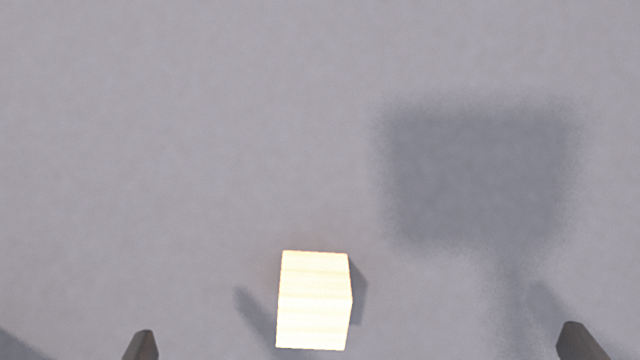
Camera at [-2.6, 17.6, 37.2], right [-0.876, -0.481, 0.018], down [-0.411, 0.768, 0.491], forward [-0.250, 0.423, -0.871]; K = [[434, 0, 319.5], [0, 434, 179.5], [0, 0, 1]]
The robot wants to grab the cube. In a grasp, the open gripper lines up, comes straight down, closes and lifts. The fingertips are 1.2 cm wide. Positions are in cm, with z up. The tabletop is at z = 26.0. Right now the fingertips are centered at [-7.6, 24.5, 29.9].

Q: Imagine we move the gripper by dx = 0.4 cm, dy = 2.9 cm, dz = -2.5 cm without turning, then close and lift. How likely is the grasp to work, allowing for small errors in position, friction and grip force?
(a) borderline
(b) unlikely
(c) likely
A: c
